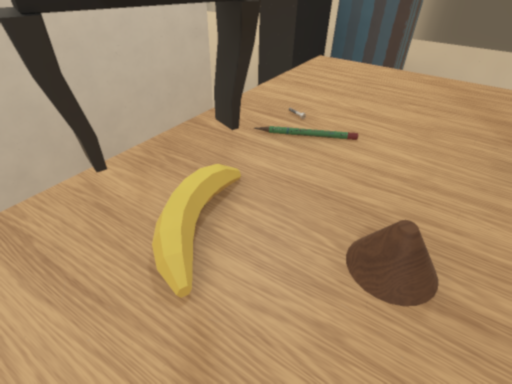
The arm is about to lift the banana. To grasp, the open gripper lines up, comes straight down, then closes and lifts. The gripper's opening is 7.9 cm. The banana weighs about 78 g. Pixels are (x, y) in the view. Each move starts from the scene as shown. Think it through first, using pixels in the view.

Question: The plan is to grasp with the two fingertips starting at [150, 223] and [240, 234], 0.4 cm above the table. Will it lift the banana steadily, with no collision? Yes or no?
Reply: Way in: clear.
The fingers overlap it by 2.5 cm from their tips.
Width at the pads: 3.4 cm
Once gripped, the pads press on it about 5° from head-on.
Weight: about 78 g
Center of mass: [191, 209], 1.8 cm horizontally from the middle of where it's gripped
The pads can hold that.
Answer: Yes

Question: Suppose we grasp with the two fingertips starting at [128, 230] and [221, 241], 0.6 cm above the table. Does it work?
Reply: Way in: clear.
The fingers overlap it by 2.2 cm from their tips.
Width at the pads: 3.5 cm
Once gripped, the pads press on it head-on.
Weight: about 78 g
Center of mass: [191, 209], 2.6 cm horizontally from the middle of where it's gripped
The pads can hold that.
Answer: Yes
